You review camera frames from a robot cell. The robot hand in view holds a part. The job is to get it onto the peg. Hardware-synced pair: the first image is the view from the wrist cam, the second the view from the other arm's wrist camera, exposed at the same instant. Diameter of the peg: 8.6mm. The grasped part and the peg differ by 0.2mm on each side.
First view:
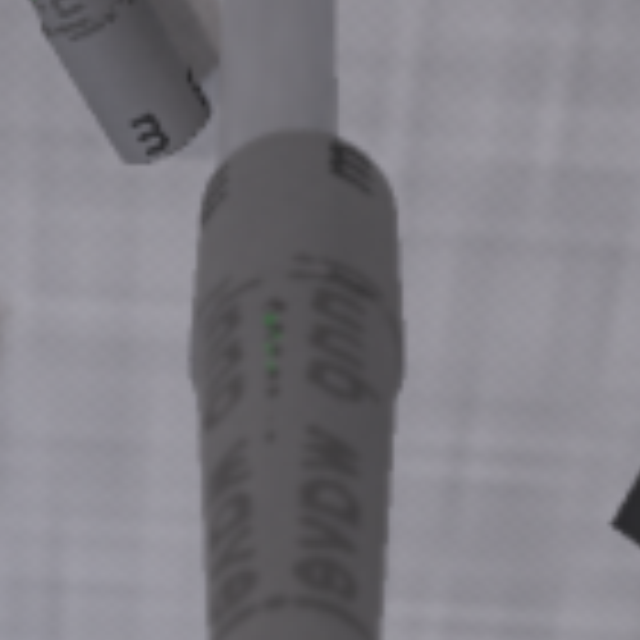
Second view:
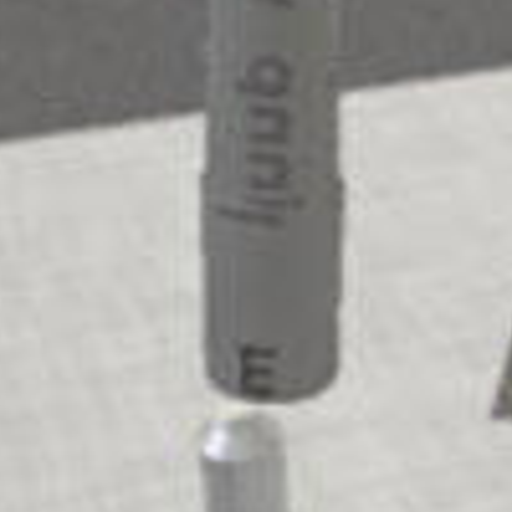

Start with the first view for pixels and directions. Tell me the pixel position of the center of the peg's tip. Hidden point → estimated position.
(276, 223)
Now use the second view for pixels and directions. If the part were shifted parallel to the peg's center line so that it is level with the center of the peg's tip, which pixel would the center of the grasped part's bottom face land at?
(275, 417)
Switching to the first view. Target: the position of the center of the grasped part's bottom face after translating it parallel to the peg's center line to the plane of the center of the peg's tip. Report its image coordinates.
(298, 179)
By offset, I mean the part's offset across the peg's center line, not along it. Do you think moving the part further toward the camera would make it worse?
Yes
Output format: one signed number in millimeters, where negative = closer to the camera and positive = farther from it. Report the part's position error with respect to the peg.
-3.3
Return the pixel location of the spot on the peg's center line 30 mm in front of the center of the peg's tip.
(273, 483)
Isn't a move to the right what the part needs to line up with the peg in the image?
No
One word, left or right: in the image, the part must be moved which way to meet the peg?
left
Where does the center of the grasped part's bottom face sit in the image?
(298, 220)
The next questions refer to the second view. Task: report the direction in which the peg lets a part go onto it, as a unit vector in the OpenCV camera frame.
[0.01, 0.82, 0.57]
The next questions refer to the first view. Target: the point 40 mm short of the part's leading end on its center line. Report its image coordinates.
(295, 549)
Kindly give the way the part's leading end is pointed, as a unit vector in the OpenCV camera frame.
[0.01, -0.59, 0.81]
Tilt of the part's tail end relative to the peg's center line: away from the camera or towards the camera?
Towards
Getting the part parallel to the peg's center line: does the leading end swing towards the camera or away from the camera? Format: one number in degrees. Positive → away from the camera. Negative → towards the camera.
-5
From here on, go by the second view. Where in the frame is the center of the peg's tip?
(238, 418)
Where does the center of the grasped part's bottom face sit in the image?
(271, 371)
